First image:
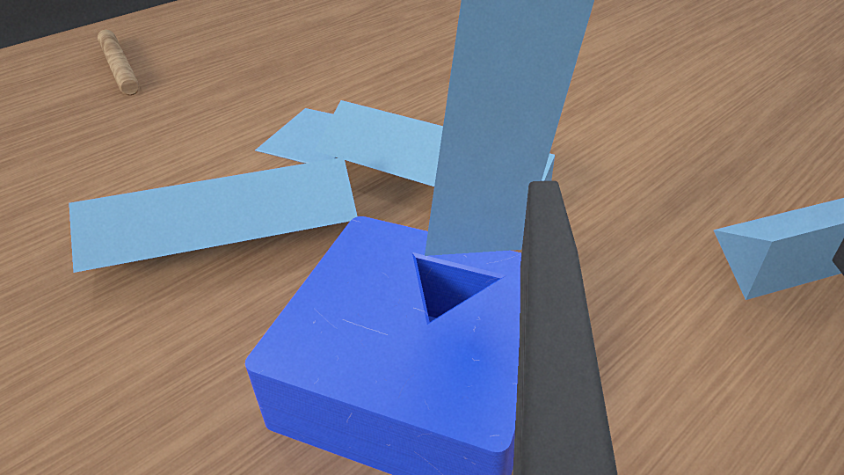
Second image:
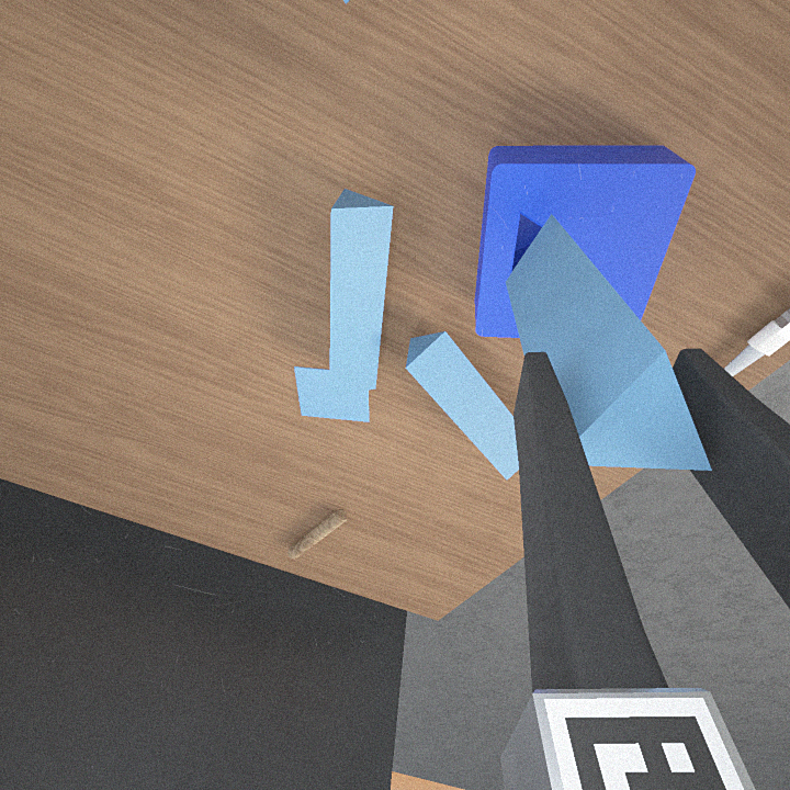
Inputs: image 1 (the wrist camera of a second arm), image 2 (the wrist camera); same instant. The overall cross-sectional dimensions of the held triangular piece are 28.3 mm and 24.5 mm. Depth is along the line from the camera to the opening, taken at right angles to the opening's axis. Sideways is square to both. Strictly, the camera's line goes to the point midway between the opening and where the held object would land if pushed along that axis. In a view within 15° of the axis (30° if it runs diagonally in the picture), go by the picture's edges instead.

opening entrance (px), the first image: (448, 282)
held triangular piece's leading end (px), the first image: (466, 232)
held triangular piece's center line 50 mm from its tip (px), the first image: (498, 76)
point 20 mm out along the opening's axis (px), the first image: (448, 234)
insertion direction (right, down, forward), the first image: [0.02, 0.76, 0.65]
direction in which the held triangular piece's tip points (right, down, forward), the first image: [-0.10, 0.73, 0.68]
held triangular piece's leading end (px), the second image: (545, 260)
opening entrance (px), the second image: (535, 250)
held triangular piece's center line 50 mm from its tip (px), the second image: (574, 311)
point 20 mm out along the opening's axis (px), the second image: (542, 271)
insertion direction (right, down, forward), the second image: [0.12, -0.65, 0.76]
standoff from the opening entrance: 22.0 mm
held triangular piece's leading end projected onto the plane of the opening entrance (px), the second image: (538, 237)
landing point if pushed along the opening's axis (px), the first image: (465, 287)

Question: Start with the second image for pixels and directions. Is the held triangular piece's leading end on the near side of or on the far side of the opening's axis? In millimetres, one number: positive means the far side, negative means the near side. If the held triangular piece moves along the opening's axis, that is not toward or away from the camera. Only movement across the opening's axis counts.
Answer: -5.0

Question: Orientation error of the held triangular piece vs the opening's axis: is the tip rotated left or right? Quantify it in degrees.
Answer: left, 3°

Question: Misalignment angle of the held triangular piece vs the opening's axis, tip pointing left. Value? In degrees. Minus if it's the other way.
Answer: 3

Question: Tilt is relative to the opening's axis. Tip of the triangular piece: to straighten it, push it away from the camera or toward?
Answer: Toward

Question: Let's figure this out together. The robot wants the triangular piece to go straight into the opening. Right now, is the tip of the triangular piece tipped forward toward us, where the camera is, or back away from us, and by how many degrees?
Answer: Back away from us, 7 degrees.

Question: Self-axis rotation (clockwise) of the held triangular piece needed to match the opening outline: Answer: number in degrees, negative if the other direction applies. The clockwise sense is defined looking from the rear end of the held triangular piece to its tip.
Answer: -28

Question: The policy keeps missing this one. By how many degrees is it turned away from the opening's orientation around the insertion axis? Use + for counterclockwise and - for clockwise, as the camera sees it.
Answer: -28°

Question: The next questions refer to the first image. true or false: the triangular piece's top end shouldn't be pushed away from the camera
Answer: false
